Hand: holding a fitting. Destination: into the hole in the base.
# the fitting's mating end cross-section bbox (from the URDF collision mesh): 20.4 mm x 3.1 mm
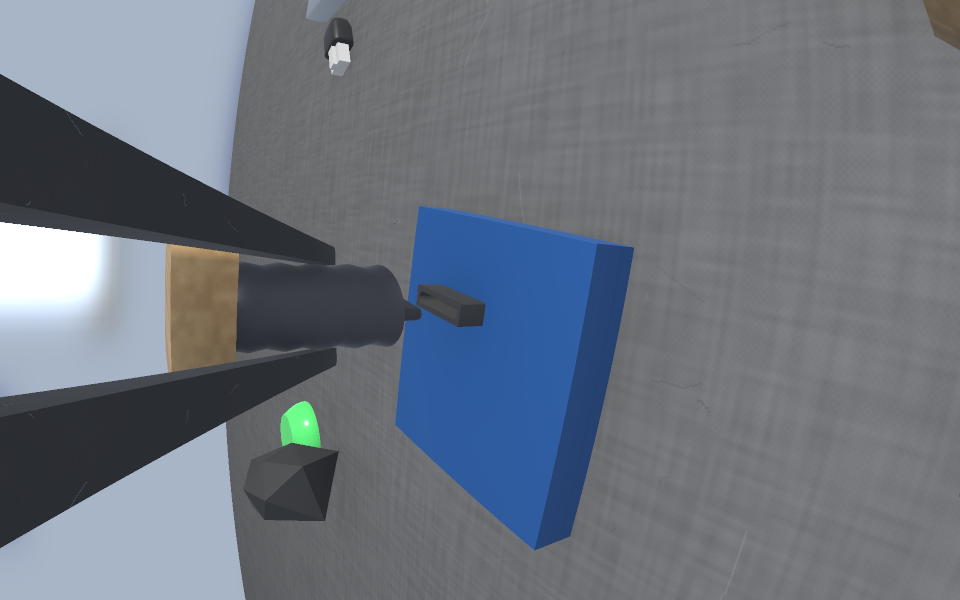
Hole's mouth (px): (437, 304)
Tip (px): (403, 304)
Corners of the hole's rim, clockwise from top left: (420, 290), (456, 307), (455, 319), (419, 301)
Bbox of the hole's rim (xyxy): [419, 290, 456, 319]
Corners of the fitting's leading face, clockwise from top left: (389, 290), (421, 309), (420, 320), (388, 300)
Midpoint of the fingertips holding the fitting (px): (329, 306)
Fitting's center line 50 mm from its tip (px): (211, 307)
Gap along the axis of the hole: 12.7 mm
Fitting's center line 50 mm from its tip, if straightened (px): (211, 307)
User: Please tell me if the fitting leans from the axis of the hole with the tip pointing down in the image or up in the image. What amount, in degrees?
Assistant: 0.0°
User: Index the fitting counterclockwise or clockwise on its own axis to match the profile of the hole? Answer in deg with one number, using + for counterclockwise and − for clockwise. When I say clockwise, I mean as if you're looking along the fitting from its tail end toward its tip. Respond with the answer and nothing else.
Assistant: 1.2
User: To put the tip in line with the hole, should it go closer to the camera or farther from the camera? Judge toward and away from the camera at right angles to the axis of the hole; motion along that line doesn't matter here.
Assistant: Farther
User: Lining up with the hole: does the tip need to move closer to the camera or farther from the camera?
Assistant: Farther
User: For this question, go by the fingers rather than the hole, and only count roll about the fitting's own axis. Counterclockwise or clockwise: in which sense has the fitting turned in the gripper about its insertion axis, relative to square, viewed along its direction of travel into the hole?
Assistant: Clockwise
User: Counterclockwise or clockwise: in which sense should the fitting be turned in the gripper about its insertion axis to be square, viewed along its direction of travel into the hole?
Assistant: Counterclockwise
